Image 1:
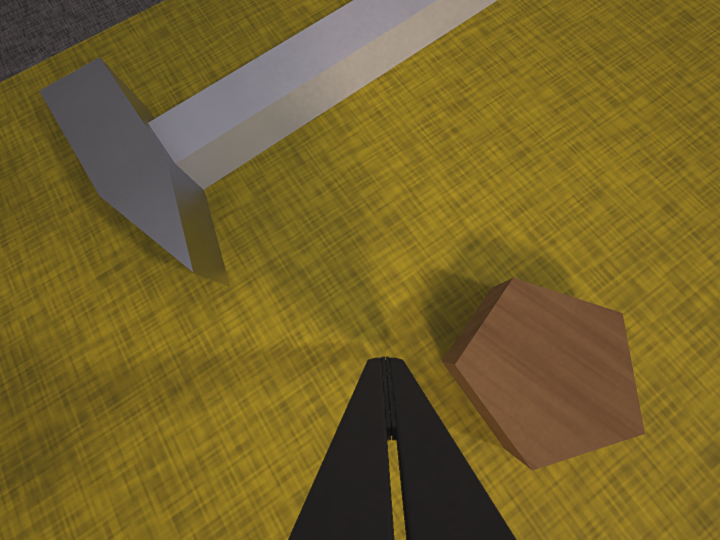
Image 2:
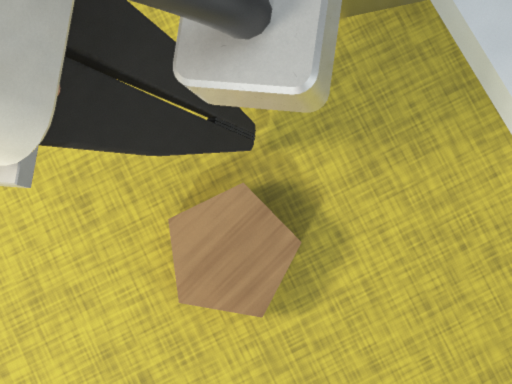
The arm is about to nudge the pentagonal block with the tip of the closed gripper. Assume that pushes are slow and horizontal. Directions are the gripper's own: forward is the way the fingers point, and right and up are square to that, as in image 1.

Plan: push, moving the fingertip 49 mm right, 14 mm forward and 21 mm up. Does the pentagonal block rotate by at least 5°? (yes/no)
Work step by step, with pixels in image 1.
The push goes from (385, 362) to (509, 293).
In image 1, it goes mostly right.
The center of mass is at (536, 365).
The push's line passes above the center of mass.
Pushing right, above the center of mass, turns it clockwise.
Answer: yes

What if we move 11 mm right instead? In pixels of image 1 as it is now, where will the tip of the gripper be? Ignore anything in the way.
(414, 361)
